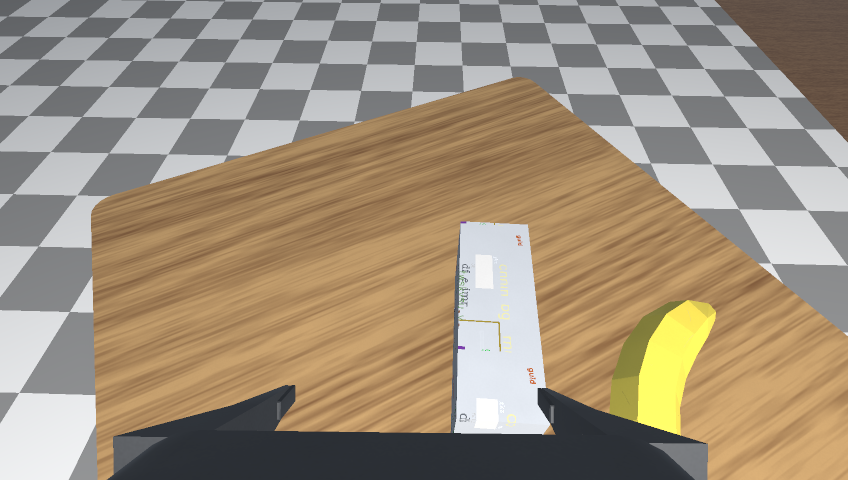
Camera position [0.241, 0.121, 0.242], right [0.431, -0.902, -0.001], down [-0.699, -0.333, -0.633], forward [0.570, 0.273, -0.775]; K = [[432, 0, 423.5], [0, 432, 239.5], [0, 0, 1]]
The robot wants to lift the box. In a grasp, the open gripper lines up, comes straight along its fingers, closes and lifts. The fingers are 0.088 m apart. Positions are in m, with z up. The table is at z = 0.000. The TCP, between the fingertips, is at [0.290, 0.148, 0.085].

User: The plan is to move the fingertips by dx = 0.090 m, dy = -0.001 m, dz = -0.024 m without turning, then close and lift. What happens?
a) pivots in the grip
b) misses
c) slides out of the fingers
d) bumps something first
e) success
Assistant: b

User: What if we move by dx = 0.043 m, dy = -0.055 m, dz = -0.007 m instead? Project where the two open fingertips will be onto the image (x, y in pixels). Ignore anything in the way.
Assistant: [477, 361] and [699, 363]

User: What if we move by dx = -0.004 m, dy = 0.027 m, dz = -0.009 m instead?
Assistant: [237, 381] and [461, 383]
